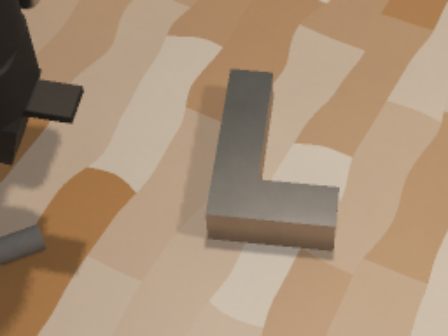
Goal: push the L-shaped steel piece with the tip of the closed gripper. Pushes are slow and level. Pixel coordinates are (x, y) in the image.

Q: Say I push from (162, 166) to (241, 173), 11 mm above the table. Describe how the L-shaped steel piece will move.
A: It slides along with almost no turn.
